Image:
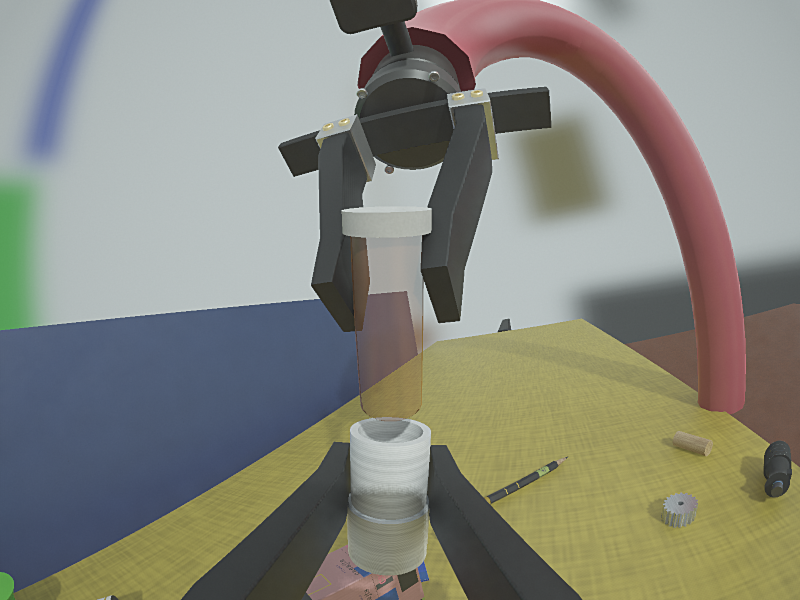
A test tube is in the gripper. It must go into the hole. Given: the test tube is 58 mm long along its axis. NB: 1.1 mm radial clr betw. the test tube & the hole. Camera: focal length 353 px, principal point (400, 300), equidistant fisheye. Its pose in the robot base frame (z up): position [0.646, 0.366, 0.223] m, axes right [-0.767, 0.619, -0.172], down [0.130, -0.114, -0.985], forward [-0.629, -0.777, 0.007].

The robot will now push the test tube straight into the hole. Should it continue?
No. Swing the test tube's rear end 3° right and 18° away from the camera, pivoting on its tip. Move the test tube 3.3 mm away from the camera. Then slide it straight in.
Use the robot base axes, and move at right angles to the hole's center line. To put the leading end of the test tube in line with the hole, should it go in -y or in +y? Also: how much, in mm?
-y, 2.6 mm
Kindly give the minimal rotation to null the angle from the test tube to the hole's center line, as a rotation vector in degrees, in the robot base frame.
[12, -13, 4]
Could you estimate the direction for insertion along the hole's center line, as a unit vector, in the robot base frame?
[0.15, -0.14, -0.98]
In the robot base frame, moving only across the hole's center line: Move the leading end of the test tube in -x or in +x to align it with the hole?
-x
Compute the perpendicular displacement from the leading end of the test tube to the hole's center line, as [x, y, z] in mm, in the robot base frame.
[-2.1, -2.6, 0.0]
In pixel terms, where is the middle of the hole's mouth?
(390, 430)
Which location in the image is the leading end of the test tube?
(391, 404)
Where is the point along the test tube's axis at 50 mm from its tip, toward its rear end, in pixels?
(387, 238)
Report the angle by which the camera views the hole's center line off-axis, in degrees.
69°
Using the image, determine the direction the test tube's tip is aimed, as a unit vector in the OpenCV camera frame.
[0.01, 0.95, 0.32]
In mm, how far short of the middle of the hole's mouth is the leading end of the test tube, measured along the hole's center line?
9.7 mm
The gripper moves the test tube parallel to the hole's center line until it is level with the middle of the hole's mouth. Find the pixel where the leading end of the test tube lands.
(390, 434)
